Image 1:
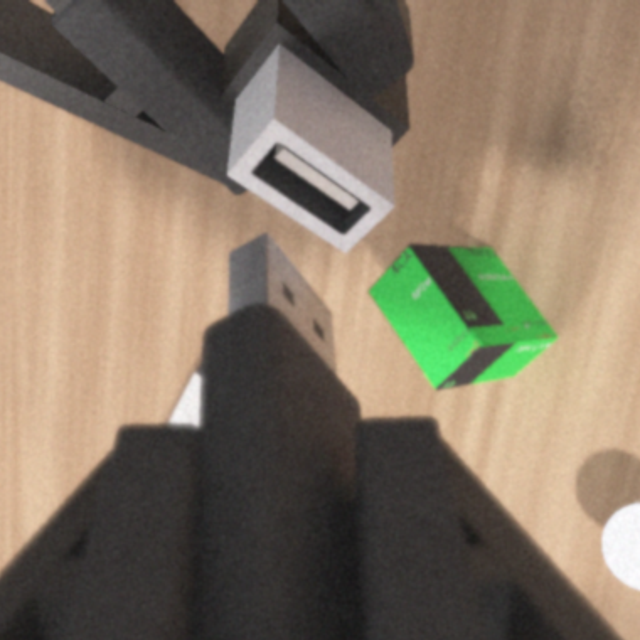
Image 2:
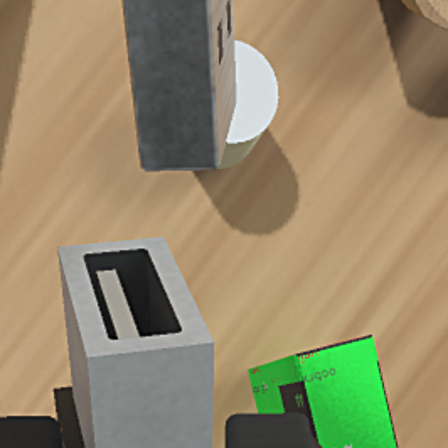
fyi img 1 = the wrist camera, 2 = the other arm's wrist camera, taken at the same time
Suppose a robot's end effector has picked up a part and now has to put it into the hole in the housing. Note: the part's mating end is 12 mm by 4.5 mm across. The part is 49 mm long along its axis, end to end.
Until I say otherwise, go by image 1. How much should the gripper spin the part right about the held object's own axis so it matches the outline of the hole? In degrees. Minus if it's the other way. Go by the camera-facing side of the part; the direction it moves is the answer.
-20.0

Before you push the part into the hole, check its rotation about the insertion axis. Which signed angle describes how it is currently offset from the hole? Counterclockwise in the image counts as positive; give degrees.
-20.0°

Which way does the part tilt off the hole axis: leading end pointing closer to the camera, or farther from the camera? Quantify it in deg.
2.3° farther

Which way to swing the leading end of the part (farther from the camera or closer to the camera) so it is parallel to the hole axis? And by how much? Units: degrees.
2.3° closer

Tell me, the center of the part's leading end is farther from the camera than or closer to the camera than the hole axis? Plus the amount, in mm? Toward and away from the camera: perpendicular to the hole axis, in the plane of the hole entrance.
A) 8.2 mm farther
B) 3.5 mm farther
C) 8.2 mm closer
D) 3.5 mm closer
B

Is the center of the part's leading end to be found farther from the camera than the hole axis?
yes

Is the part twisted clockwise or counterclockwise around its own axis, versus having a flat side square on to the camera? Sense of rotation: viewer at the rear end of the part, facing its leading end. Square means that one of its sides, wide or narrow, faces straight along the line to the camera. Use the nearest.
counterclockwise

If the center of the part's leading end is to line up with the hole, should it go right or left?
right

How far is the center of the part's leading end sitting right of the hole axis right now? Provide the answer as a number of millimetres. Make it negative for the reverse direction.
-2.6

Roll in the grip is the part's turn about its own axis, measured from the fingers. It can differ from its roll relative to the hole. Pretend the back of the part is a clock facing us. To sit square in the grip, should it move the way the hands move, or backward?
It should move the way the hands move, 30.7°.

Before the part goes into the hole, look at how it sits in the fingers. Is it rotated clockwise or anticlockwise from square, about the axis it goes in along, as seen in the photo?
It's rotated anticlockwise from square.

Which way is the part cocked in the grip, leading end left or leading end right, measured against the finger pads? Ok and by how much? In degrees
1.3° left

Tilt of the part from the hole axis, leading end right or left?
left

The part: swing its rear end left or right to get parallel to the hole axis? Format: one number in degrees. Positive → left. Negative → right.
3.6
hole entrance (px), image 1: [312, 191]
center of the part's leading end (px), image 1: [282, 282]
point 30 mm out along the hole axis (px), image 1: [304, 422]
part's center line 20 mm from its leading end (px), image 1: [288, 439]
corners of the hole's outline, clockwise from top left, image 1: [277, 140], [373, 208], [343, 236], [249, 173]
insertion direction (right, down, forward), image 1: [0.01, -0.83, 0.55]
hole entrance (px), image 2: [129, 290]
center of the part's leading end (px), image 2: [192, 135]
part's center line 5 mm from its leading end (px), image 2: [186, 44]
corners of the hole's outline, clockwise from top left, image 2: [82, 254], [146, 248], [183, 332], [109, 340]
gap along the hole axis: 9.8 mm
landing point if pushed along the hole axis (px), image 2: [192, 284]
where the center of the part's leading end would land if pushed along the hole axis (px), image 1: [286, 217]

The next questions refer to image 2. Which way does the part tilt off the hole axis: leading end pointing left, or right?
right
